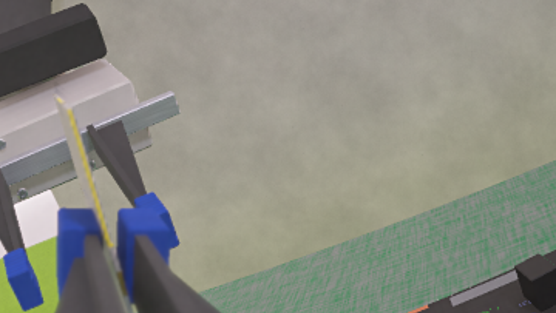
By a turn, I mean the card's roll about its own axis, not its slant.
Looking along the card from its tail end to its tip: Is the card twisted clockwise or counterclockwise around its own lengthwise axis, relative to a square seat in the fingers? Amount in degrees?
Counterclockwise, 18 degrees
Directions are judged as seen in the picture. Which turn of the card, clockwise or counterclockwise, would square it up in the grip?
Clockwise
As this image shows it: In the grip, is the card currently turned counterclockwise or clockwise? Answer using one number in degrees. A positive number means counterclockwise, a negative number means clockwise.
+18
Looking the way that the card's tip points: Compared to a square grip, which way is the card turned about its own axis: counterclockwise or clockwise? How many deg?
Counterclockwise, 18 degrees
